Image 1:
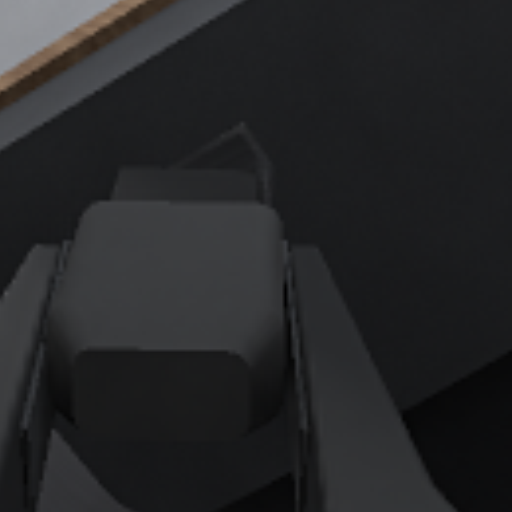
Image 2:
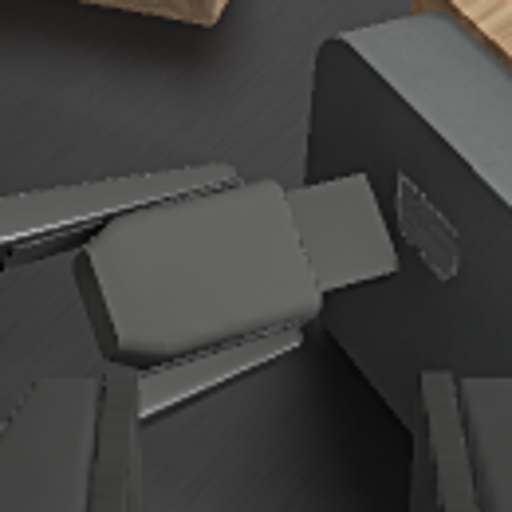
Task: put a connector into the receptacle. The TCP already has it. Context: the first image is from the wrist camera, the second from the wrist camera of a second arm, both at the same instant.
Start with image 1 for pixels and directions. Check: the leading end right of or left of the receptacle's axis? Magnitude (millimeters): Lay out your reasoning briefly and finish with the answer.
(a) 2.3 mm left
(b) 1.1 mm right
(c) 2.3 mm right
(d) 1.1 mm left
Leading end at (188, 204), receptacle at (206, 194)
Gap along the axis ≈ 11.0 mm
Pushed straight in, it lands at (189, 171)
Its miss has a component of 17.6 px left
Scale that way ≈ 7.64 px/mm
Offset = 17.6 / 7.64 = 2.3 mm
So: a
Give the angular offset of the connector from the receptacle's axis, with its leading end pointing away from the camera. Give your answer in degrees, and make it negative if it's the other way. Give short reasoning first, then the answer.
If it were straight, the connector would be seen about 23° from end-on
It's seen about 22° from end-on
Its rear end leans 23 - 22 = 1° closer to the camera, so its leading end points farther from the camera
So: 1
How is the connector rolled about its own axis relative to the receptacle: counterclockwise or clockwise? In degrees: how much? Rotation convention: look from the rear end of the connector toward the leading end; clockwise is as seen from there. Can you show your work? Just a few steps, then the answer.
Across its leading end, its midline runs from (121, 203) to (255, 205)
Matched to the receptacle, that would run from (132, 237) to (245, 171)
So it's rolled about 33° clockwise
So: clockwise, 33 deg
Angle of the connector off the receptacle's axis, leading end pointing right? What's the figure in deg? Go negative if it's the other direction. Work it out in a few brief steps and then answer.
Leading end at (188, 204)
30 mm back along its center line: (173, 309)
If it were straight, that would be at (183, 319)
The difference has a component of 10.4 px left
At about 9.69 px/mm, that's 10.4 / 9.69 = 1.1 mm
Its rear end leans asin(1.1 / 30) = 2° that way, so its leading end points right
So: 2
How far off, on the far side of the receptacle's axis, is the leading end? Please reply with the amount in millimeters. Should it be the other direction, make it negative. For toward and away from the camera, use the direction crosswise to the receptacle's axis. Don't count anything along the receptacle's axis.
-3.2
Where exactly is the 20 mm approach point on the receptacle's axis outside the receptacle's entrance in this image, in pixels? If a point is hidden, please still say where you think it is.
(206, 260)
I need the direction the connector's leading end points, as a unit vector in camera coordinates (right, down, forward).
[0.03, -0.20, 0.98]
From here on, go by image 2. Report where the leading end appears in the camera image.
(372, 230)
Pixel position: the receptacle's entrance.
(426, 231)
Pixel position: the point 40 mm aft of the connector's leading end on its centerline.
(146, 290)
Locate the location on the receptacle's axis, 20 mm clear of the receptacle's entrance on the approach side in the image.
(321, 265)
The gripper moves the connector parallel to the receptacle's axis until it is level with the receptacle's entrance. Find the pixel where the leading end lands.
(429, 212)
